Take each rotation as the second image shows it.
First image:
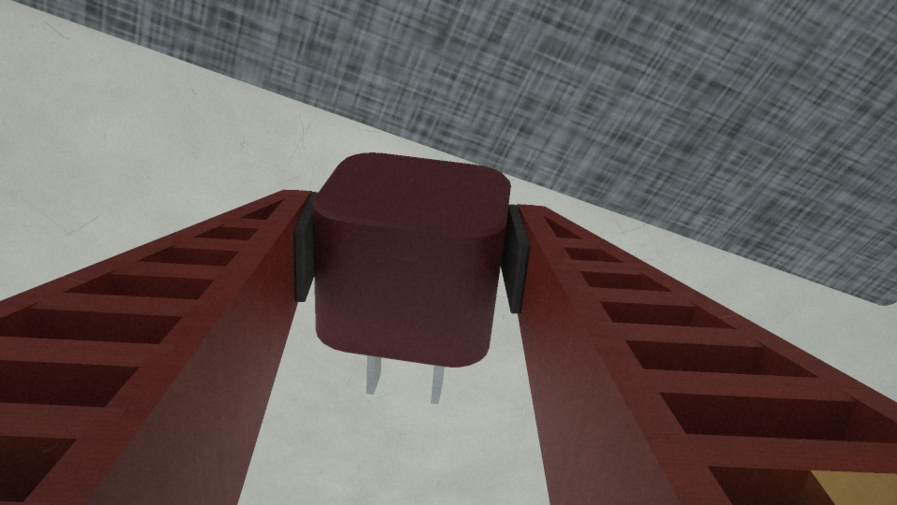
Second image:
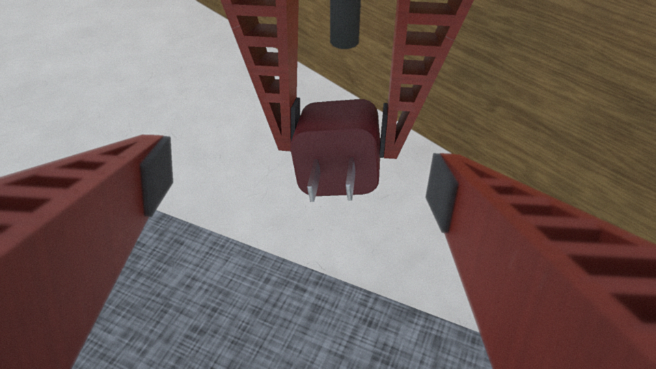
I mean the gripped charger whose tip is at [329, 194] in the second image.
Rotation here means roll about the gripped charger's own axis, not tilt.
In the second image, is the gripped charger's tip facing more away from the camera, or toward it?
toward
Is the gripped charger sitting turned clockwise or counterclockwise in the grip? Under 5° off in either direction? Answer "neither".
counterclockwise
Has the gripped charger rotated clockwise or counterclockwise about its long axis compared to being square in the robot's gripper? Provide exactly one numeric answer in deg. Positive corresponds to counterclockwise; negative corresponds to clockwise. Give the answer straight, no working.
8
